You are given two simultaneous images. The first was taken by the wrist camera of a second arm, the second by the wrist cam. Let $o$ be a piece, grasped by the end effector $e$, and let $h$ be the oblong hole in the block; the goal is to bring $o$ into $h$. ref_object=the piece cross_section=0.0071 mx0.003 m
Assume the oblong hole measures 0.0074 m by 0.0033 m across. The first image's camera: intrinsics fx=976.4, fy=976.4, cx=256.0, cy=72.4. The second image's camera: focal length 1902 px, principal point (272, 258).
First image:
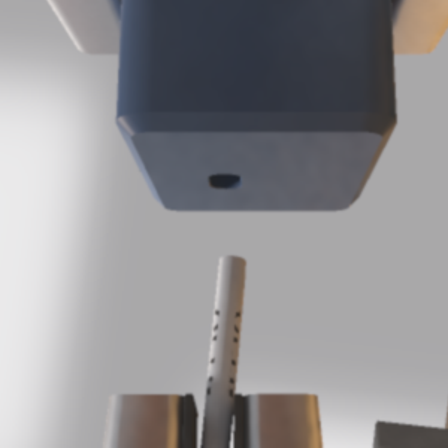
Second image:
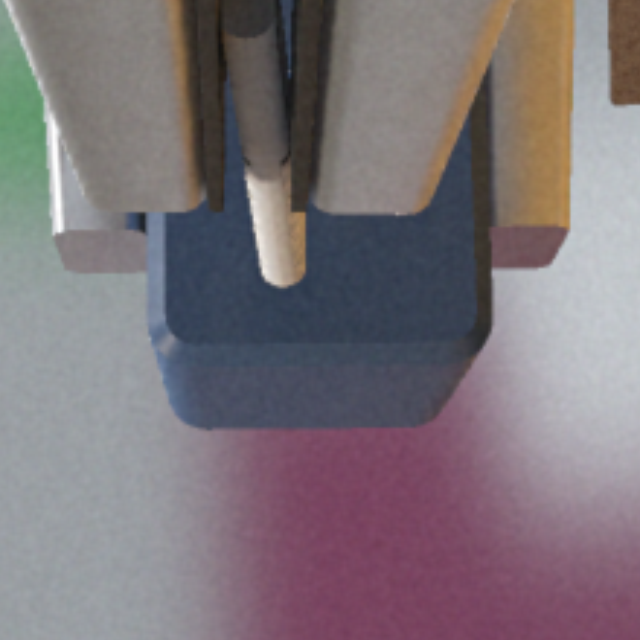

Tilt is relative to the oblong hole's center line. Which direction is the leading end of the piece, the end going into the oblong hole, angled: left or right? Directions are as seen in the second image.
right
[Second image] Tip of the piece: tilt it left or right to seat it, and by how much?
Left by 5°
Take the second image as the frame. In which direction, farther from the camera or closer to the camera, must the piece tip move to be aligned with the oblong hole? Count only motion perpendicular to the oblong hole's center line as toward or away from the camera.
Farther
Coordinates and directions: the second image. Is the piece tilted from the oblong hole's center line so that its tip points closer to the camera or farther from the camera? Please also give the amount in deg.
14° closer
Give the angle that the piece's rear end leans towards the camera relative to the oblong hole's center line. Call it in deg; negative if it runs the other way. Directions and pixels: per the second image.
-14
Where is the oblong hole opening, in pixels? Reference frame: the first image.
(225, 181)
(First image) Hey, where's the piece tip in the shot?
(232, 267)
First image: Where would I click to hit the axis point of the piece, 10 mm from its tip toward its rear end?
(224, 355)
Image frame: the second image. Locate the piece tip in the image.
(283, 238)
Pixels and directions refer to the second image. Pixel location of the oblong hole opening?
(271, 112)
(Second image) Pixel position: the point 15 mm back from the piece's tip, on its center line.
(266, 121)
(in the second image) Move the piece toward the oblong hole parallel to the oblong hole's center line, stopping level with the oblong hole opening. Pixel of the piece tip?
(282, 263)
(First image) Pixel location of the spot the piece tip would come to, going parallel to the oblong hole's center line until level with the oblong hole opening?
(233, 202)
